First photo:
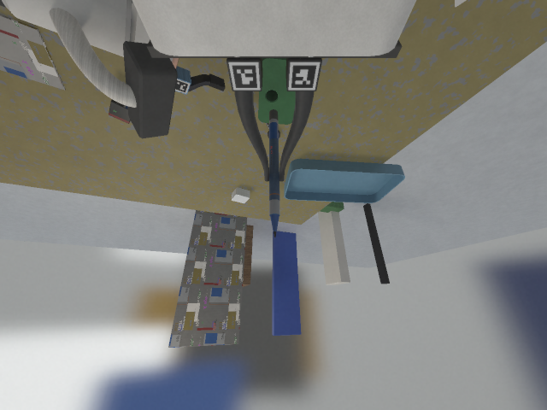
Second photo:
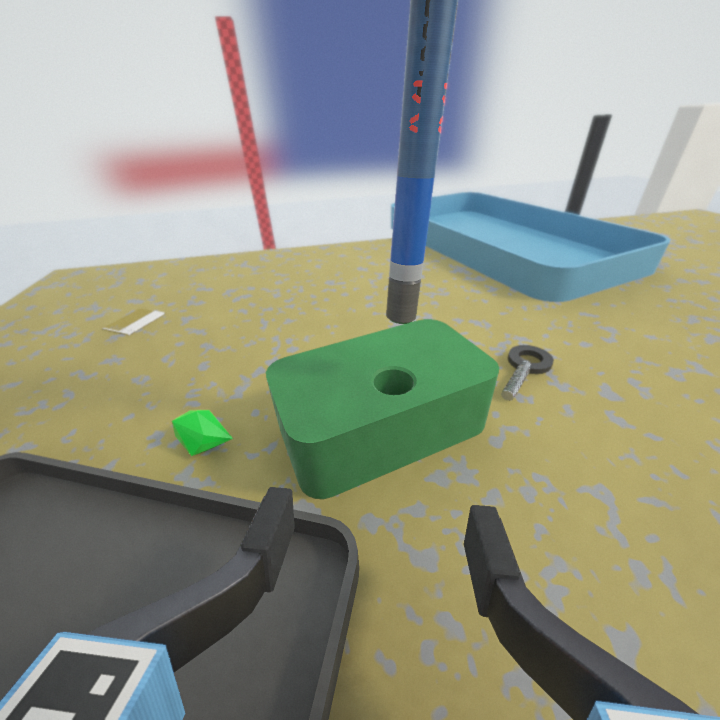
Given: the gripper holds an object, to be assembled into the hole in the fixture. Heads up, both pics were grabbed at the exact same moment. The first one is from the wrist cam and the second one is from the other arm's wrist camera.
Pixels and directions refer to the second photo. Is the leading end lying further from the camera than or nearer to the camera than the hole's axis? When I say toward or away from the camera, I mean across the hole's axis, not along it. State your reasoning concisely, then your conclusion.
The second photo: leading end at x=400, y=318, hole at x=393, y=379
The first photo: leading end at x=273, y=112, hole at x=271, y=96
Let g be the gap along the axis, d the offset away from the second photo's camera, and s the offset to the right in the second photo
s ≈ 1.9 mm
In the second photo it looks 20.8 mm out along the axis: 0.77 g + 0.64 d - 0.01 s = 20.8
In the first photo it looks 2.3 mm across the axis (right is positive): 0.82 d - 0.57 s = 2.3
Solving: g = 23.6 mm, d = 4.1 mm
So: Further
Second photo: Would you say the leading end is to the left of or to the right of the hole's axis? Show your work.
Leading end at x=400, y=318, hole at x=393, y=379
Gap along the axis ≈ 23.7 mm
Pushed straight in, it lands at x=398, y=373
Its miss has a component of 5.0 px to the right
Scale that way ≈ 2.68 px/mm
Offset = 5.0 / 2.68 = 1.9 mm
So: Right
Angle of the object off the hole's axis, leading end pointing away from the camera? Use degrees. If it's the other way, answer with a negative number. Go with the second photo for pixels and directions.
-3
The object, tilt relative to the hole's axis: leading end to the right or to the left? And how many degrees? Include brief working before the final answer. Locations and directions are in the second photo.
Leading end at x=400, y=318
50 mm back along its center line: x=419, y=143
If it were straight, that would be at x=406, y=144
The difference has a component of 12.7 px to the right
At about 3.97 px/mm, that's 12.7 / 3.97 = 3.2 mm
Its rear end leans asin(3.2 / 50) = 4° that way, so its leading end points to the left
So: Left, 4°
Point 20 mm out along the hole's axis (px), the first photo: x=271, y=107
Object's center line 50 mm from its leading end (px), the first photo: x=273, y=146
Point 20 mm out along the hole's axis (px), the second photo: x=394, y=334
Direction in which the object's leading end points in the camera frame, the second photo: [-0.03, 0.83, 0.55]
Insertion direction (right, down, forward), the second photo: [0.04, 0.80, 0.59]
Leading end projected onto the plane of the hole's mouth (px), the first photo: x=273, y=99
